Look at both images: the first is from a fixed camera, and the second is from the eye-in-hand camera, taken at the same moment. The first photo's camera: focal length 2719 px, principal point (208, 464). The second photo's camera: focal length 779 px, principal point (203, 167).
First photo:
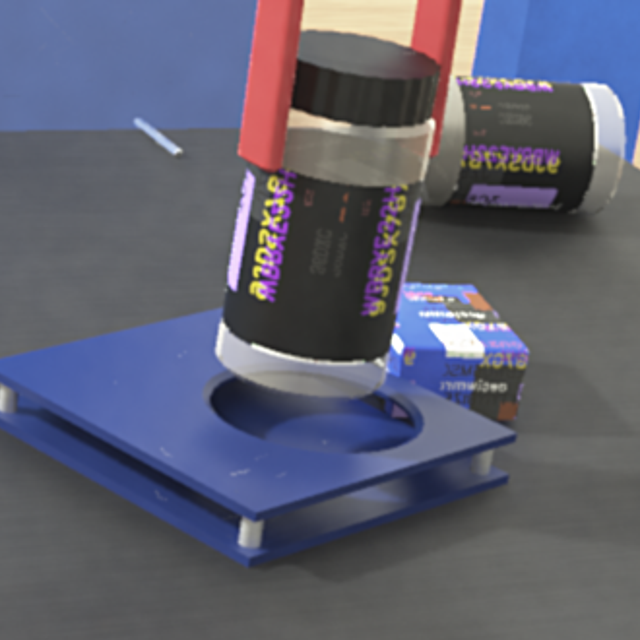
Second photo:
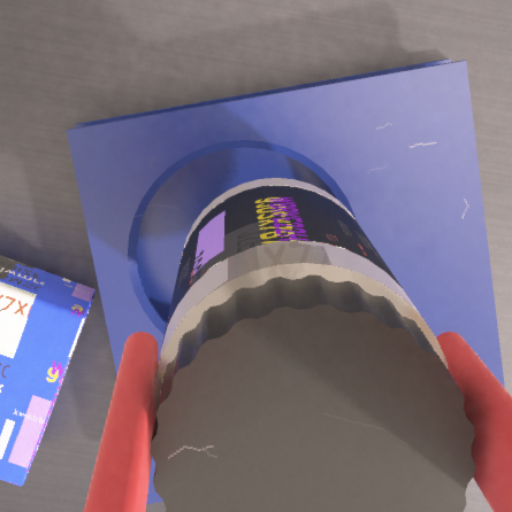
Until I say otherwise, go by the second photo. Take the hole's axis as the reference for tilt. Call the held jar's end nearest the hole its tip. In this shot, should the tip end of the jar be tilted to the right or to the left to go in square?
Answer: It should be tilted to the left.

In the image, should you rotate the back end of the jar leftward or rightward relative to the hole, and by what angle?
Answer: Rightward, 2°

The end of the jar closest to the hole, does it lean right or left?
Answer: It leans right.

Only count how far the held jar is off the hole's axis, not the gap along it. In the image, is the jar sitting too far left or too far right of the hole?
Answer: Right

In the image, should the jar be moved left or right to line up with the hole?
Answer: Left
